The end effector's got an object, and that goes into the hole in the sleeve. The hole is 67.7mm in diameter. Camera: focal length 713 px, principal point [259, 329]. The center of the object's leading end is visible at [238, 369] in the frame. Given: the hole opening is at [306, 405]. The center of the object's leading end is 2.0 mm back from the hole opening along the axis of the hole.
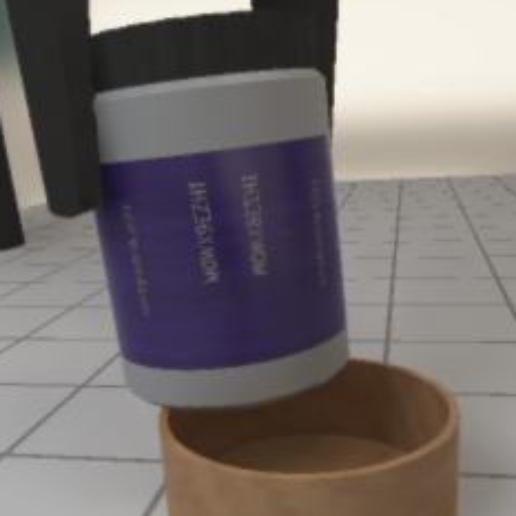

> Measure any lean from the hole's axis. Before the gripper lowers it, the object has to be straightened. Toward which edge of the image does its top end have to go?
Right
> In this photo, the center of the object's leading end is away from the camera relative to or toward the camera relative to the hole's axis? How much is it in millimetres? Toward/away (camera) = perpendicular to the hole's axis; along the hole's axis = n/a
Away, 22.8 mm
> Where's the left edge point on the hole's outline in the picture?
[168, 413]
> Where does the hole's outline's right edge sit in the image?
[445, 397]
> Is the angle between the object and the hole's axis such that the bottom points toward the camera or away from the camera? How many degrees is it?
Toward, 1.0 deg
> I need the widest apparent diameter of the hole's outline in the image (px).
282 px
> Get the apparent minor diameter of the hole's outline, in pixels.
114 px
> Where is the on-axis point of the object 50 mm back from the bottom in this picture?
[213, 184]
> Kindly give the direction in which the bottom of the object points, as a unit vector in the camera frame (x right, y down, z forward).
[0.12, 0.95, 0.28]
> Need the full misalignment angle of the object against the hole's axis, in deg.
3.7 deg
